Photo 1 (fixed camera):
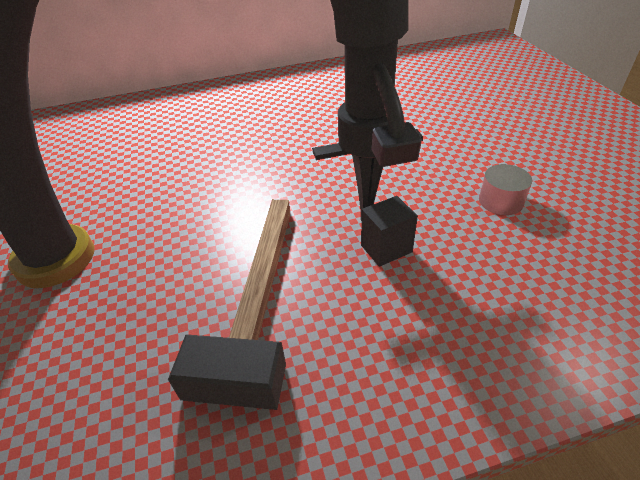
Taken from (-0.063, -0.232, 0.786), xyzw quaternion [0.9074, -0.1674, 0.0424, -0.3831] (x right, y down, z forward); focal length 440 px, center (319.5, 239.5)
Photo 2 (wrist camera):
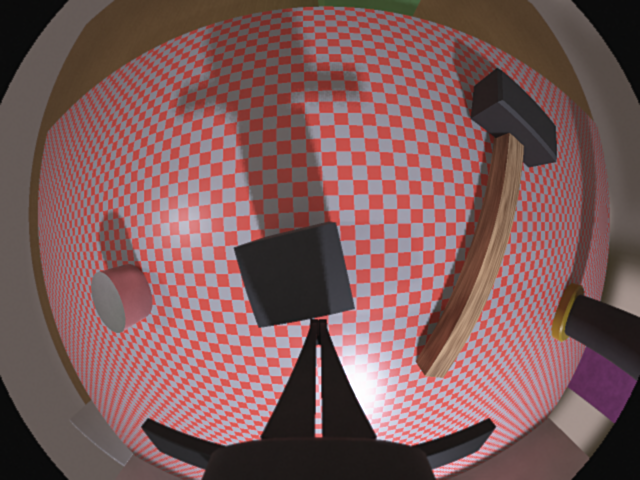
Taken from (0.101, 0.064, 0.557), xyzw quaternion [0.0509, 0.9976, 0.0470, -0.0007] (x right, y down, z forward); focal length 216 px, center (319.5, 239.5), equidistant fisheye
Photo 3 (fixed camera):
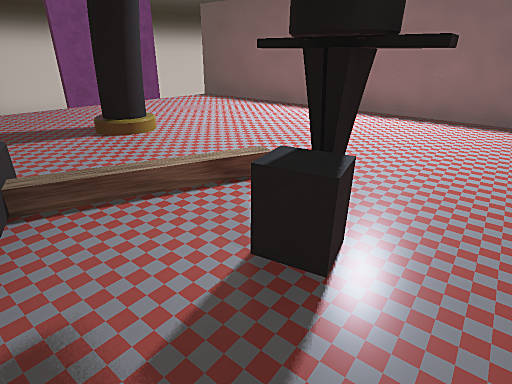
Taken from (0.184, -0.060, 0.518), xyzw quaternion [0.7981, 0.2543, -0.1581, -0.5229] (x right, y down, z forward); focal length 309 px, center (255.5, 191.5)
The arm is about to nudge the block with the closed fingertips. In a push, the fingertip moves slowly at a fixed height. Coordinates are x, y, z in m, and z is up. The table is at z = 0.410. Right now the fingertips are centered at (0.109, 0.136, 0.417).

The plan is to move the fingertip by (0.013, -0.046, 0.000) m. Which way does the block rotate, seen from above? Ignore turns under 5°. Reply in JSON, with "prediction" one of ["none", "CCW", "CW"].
{"prediction": "CW"}

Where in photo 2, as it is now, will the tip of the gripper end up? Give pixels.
(291, 263)

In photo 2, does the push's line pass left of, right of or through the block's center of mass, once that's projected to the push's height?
Left of it
